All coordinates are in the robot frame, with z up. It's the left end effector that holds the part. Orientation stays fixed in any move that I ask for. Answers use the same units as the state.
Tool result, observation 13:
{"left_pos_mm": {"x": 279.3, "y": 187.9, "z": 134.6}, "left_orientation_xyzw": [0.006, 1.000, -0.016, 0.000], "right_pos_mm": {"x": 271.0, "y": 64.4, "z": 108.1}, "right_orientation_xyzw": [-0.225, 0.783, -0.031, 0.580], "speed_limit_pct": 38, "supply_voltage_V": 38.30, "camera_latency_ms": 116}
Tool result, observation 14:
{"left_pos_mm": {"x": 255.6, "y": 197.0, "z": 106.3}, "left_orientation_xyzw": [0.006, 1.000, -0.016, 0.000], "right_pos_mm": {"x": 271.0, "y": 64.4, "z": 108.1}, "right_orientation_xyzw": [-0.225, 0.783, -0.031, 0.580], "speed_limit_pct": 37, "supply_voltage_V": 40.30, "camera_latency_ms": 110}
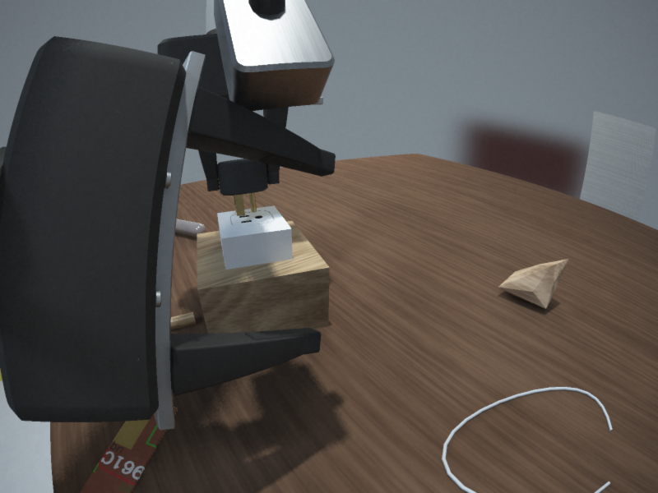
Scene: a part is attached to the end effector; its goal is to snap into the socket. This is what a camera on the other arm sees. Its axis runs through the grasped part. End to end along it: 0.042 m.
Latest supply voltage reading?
40.30 V
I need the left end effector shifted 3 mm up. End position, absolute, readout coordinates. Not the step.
{"x": 255.6, "y": 197.0, "z": 109.3}
